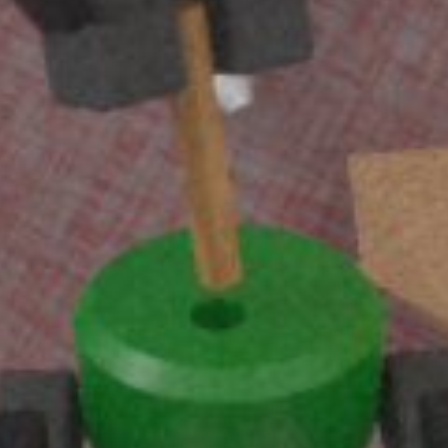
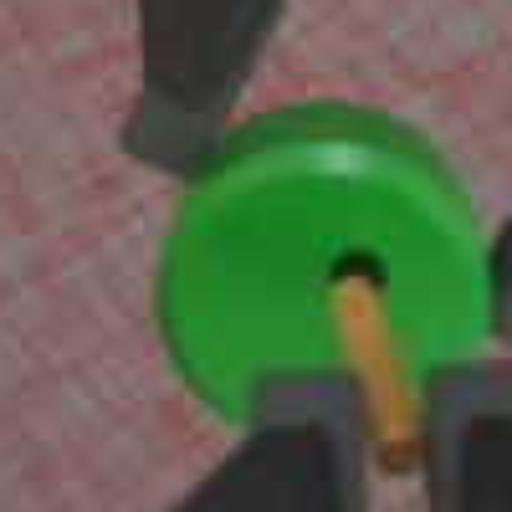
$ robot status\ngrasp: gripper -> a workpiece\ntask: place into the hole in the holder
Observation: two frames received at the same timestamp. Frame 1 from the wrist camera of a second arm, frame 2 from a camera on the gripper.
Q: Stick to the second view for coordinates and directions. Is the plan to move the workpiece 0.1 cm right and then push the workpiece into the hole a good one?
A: No. Swing the workpiece's back end 7° left, pivoting on its tip. Then make that move, and slide it straight in.
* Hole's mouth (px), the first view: (218, 314)
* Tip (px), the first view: (220, 279)
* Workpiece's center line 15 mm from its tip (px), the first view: (200, 145)
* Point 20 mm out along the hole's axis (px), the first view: (212, 129)
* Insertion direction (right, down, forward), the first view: [0.05, 0.89, 0.45]
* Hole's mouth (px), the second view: (357, 276)
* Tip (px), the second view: (352, 296)
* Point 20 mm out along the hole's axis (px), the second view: (362, 376)
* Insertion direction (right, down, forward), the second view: [0.01, -0.33, 0.94]
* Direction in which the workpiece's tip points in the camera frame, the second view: [-0.10, -0.32, 0.94]
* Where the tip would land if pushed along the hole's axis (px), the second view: (352, 280)
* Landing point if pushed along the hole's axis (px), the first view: (221, 310)
